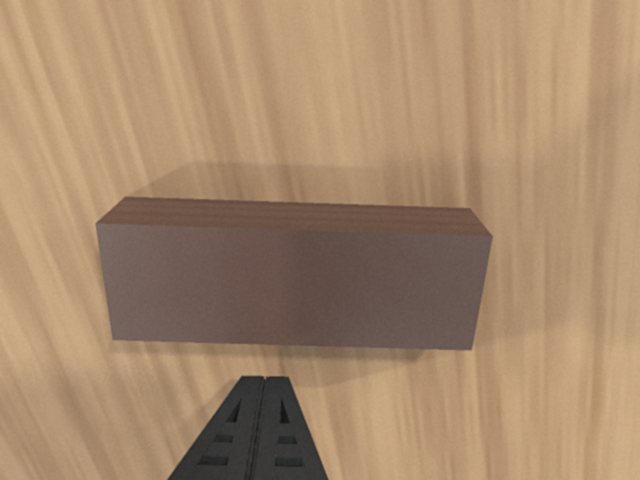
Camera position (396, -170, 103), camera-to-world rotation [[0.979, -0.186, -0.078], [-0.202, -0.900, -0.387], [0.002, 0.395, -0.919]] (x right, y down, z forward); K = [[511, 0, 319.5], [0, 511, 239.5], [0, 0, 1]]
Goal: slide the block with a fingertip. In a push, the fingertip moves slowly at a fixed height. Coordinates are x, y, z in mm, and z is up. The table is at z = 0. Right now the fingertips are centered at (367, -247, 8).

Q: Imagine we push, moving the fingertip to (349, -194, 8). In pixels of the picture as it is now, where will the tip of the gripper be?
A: (105, 201)

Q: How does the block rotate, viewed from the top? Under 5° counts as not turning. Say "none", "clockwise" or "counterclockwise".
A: clockwise
